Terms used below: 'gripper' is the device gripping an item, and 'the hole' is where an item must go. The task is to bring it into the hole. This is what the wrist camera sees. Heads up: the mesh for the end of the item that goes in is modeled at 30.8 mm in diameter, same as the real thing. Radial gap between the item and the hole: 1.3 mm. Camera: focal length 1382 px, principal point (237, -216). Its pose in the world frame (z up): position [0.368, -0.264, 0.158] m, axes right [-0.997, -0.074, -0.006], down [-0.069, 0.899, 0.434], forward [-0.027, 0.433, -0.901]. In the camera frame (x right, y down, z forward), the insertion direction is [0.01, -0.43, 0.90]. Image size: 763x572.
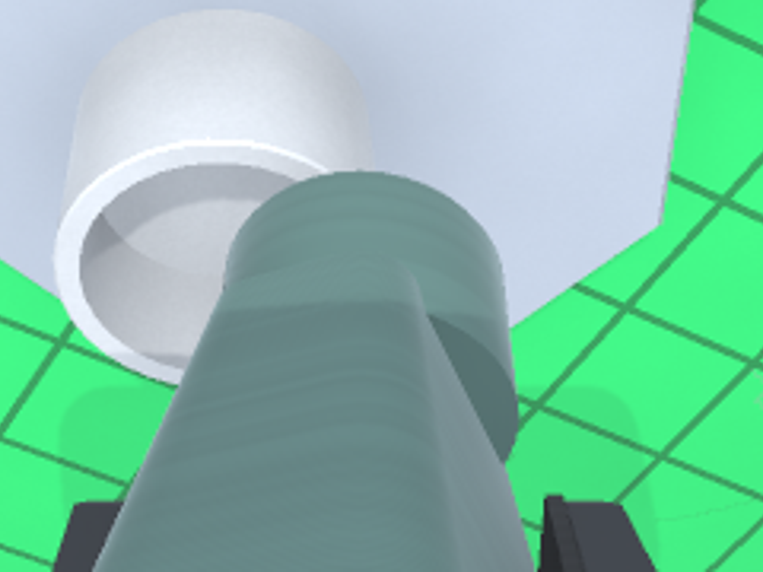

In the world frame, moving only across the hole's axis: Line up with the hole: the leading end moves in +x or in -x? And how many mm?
15.7 mm +x
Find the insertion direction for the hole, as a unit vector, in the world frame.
[0.00, 0.00, -1.00]
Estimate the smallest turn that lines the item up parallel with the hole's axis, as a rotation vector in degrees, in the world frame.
[0, -5, 0]
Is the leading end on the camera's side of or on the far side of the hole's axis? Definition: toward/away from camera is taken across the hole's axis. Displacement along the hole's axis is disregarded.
camera's side
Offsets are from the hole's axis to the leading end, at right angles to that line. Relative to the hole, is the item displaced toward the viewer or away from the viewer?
Toward the viewer
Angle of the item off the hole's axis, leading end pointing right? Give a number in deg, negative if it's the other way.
5
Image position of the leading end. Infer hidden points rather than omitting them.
(363, 272)
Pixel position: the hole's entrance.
(219, 272)
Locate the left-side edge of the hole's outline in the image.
(79, 277)
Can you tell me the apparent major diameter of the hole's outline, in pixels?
281
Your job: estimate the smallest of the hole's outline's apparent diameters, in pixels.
209
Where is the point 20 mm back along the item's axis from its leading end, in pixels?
(362, 423)
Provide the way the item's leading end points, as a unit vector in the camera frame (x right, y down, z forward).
[0.09, -0.43, 0.90]
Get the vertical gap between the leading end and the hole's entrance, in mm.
6.6
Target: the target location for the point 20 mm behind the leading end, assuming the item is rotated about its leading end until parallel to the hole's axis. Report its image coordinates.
(378, 424)
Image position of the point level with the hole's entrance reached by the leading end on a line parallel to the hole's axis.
(359, 229)
